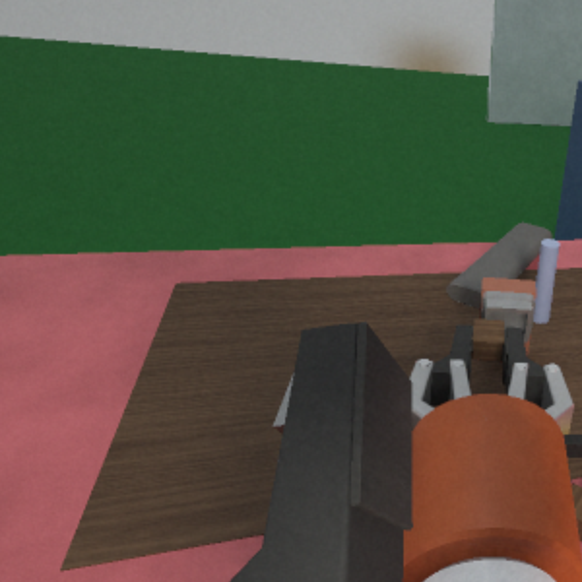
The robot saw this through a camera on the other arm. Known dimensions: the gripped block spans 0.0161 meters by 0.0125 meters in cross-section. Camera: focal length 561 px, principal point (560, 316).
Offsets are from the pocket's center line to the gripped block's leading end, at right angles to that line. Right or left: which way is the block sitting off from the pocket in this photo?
left

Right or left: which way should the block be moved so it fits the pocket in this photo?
right

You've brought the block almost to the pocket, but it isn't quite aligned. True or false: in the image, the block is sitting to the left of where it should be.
True
